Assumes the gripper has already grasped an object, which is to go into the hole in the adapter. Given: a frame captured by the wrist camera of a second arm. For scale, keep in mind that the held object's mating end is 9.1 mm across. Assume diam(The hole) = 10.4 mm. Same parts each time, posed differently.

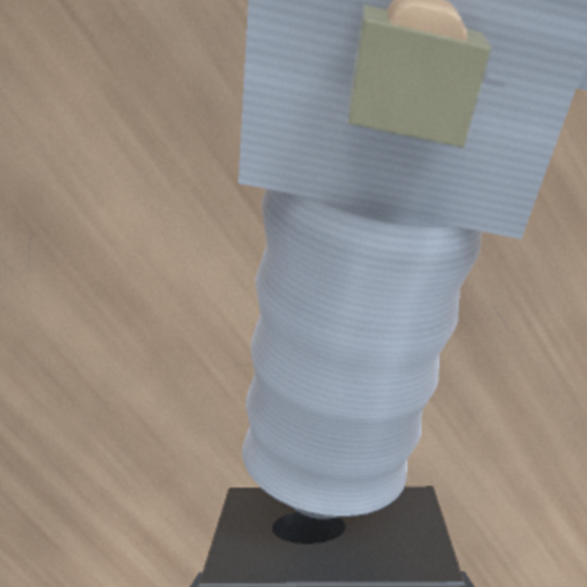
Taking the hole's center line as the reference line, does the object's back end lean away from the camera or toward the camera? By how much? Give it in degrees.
16 deg toward

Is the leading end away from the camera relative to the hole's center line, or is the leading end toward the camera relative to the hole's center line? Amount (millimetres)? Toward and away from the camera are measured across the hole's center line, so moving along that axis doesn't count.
1 mm away

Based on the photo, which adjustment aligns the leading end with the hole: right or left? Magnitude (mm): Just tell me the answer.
1 mm left
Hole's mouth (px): x=308, y=526

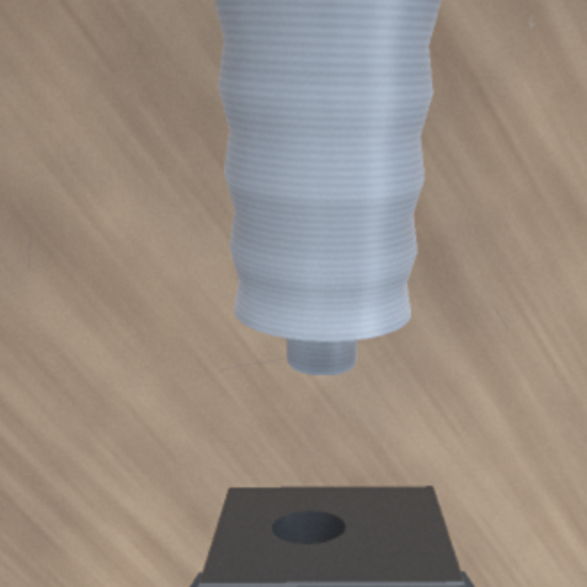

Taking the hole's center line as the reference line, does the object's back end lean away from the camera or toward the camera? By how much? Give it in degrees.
8 deg toward

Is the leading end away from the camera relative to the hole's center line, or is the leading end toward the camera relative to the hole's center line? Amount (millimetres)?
6 mm away

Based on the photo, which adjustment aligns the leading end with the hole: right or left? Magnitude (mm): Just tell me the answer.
2 mm left
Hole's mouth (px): x=308, y=526

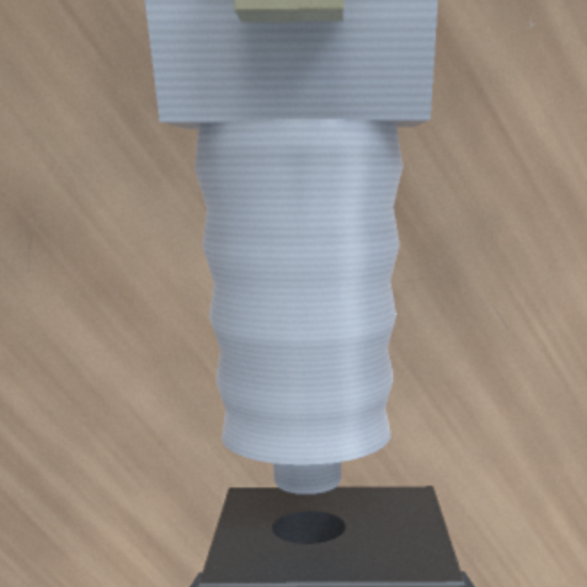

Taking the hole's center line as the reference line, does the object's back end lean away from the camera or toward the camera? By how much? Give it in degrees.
0 deg

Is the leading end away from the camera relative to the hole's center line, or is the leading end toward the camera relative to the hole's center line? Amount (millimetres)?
0 mm

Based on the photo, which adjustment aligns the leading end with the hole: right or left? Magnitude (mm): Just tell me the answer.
0 mm
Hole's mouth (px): x=308, y=526

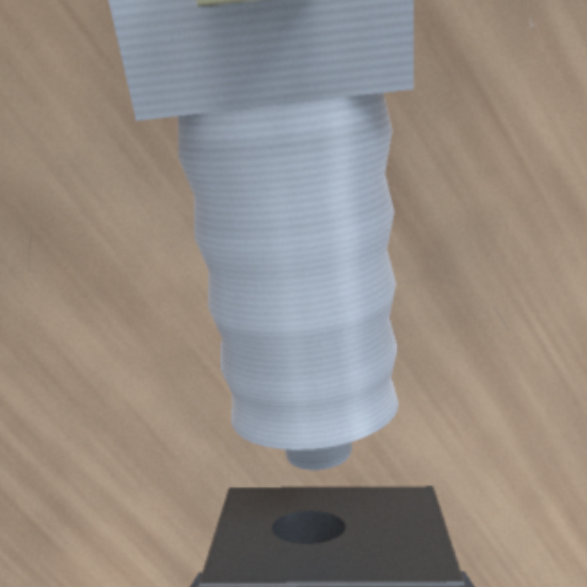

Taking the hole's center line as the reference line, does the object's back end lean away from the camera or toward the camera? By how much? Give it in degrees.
7 deg toward

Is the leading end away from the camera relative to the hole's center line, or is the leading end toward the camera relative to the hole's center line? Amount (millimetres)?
3 mm away

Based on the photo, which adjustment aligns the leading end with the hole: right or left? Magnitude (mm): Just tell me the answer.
2 mm left
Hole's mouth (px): x=308, y=526

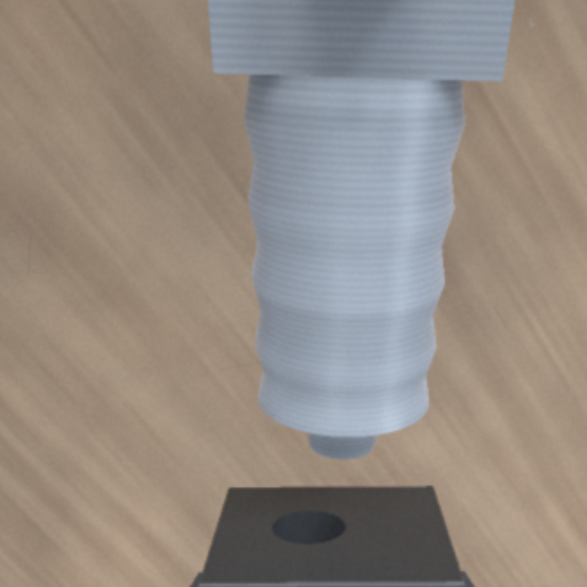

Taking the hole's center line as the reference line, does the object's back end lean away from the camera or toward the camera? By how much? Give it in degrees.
8 deg toward

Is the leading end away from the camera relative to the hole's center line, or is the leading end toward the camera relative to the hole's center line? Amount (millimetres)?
2 mm away

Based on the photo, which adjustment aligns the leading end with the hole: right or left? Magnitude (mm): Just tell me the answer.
5 mm left
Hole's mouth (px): x=308, y=526

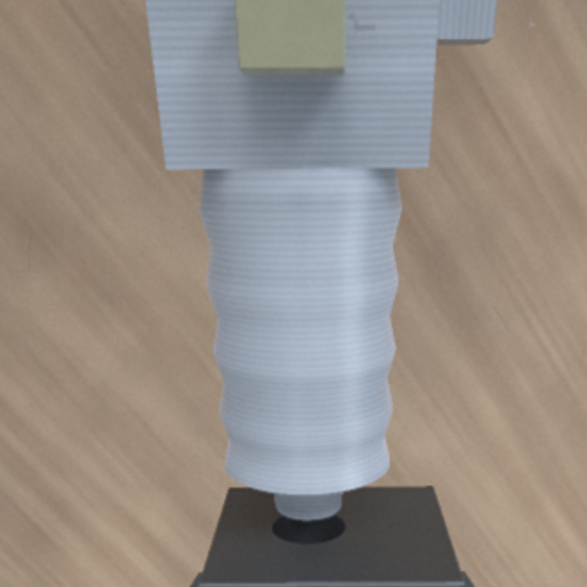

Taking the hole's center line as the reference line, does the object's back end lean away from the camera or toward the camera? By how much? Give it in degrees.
0 deg

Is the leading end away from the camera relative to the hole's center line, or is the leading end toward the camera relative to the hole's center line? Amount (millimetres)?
0 mm

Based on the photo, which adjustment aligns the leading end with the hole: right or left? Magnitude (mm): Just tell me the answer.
0 mm
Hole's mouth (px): x=308, y=526

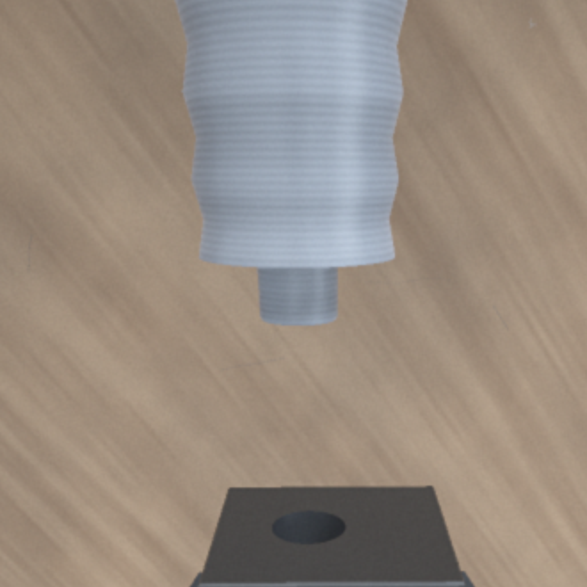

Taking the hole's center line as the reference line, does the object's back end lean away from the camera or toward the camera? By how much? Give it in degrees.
0 deg

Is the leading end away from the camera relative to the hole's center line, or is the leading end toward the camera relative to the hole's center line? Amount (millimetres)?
0 mm

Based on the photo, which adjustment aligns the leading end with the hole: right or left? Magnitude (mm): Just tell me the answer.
1 mm right
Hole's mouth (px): x=308, y=526

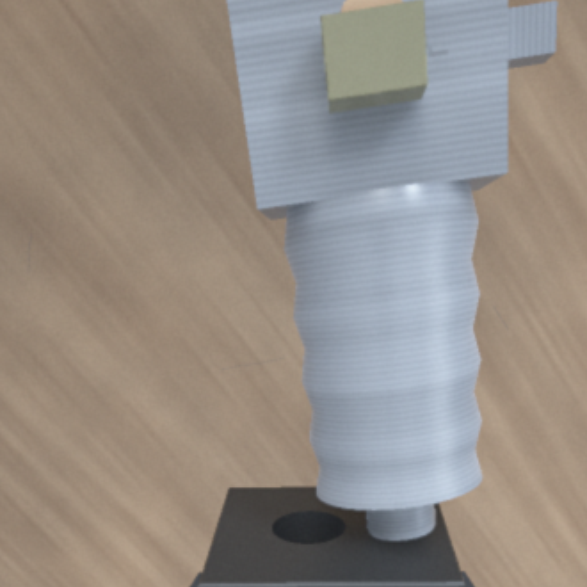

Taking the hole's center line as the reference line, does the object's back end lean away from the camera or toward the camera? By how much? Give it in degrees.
7 deg away

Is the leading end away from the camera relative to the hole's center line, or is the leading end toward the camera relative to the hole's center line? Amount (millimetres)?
2 mm toward

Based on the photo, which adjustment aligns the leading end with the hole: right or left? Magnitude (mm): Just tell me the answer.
13 mm left
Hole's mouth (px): x=308, y=526
